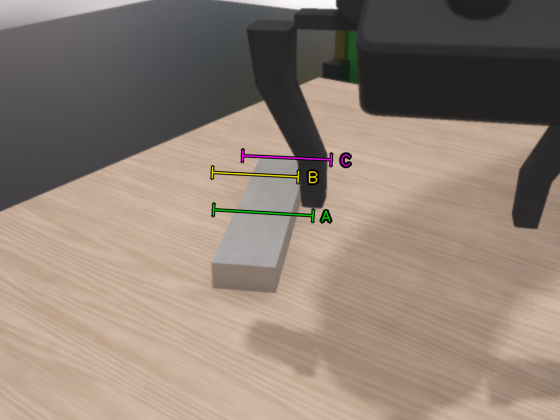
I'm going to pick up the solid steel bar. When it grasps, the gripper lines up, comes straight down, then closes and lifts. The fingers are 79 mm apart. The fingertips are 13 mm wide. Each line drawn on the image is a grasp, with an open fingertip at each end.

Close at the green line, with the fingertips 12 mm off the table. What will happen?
It's held firmly, and lifts cleanly.
